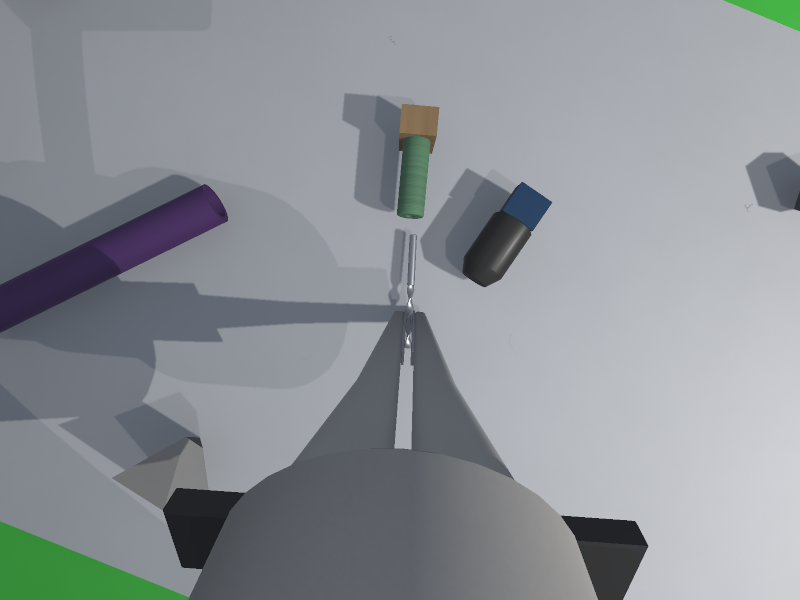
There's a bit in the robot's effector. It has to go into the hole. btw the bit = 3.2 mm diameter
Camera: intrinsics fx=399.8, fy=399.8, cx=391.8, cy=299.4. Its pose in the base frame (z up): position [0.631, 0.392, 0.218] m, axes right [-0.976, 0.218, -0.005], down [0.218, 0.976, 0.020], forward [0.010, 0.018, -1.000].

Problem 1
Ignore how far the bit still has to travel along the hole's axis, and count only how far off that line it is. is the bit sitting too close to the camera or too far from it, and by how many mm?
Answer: too far from the camera, 8.3 mm

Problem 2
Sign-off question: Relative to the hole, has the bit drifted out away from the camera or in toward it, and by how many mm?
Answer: Out away from the camera, 8.3 mm

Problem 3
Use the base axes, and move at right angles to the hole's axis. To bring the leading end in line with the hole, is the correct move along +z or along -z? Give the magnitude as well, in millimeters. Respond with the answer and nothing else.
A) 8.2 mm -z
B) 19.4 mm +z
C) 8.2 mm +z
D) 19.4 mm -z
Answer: C

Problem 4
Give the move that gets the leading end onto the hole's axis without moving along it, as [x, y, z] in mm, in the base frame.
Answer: [2.2, -0.7, 8.2]

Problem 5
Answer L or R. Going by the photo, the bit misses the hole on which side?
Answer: R

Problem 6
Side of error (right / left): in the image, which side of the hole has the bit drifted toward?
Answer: Right
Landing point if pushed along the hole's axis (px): (414, 220)
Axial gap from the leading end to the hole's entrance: 6.3 mm
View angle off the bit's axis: 80°

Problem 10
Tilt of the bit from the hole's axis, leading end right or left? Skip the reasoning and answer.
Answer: Left

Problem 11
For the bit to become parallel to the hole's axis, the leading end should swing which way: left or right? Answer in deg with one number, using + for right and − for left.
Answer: 2
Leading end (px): (413, 234)

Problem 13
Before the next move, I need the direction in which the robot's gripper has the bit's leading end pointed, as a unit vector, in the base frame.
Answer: [-0.27, -0.96, -0.04]

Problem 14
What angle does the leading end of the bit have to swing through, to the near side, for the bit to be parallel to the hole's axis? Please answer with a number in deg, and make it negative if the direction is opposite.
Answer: 2

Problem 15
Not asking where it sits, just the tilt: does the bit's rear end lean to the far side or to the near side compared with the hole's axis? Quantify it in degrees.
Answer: 2° to the near side

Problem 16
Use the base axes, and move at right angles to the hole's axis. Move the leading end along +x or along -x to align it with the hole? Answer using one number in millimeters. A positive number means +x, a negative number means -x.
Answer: 2.2
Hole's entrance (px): (410, 216)
